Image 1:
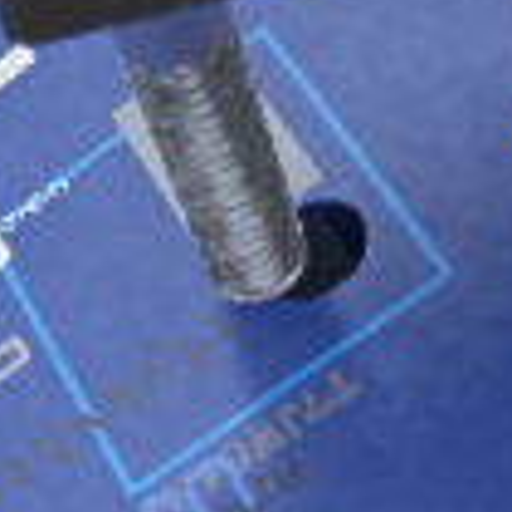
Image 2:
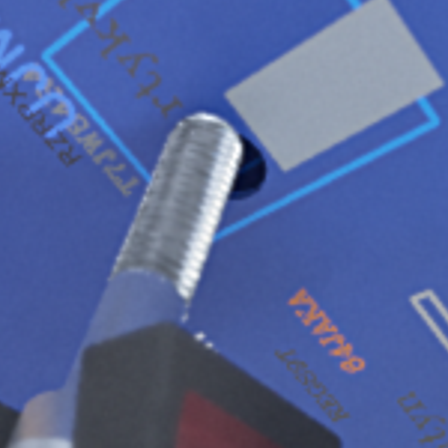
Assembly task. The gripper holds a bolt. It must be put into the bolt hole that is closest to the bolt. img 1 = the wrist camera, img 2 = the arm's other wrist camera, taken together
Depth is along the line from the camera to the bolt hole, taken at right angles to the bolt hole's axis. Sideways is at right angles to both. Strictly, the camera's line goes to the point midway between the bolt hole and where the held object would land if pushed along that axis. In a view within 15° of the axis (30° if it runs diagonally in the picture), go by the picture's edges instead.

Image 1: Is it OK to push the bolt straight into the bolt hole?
Not yet. Swing the bolt's rear end 6° left, pivoting on its tip. Move the bolt 4.0 mm right. Then slide it straight in.
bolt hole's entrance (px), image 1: [312, 249]
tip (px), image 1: [258, 261]
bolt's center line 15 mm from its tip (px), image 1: [207, 122]
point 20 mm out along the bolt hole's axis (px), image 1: [221, 67]
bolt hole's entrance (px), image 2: [227, 166]
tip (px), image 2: [207, 143]
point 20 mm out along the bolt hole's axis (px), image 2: [171, 277]
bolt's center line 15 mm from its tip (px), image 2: [170, 236]
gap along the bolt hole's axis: 1.5 mm
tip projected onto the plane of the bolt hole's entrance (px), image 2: [210, 136]
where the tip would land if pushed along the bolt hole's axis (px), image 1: [265, 273]
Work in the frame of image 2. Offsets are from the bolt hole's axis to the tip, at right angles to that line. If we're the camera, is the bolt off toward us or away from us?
toward us
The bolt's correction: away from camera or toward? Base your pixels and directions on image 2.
Away from the camera.
